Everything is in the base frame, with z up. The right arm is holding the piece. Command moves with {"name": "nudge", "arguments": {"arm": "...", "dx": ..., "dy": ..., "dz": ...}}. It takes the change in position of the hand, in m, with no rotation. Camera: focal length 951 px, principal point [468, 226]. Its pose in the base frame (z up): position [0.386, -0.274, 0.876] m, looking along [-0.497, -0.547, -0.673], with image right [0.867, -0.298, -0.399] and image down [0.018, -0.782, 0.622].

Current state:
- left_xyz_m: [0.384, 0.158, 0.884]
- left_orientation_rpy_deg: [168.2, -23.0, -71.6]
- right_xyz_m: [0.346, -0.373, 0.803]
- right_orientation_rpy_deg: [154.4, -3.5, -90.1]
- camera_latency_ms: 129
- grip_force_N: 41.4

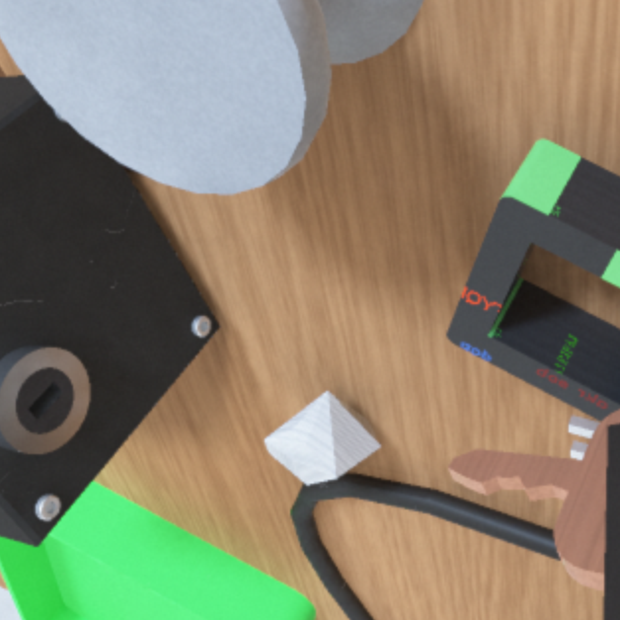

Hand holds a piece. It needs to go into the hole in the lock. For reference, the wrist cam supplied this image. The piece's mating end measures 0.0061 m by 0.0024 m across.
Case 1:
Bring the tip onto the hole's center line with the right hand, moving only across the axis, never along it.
{"name": "nudge", "arguments": {"arm": "right", "dx": 0.000, "dy": 0.002, "dz": 0.002}}
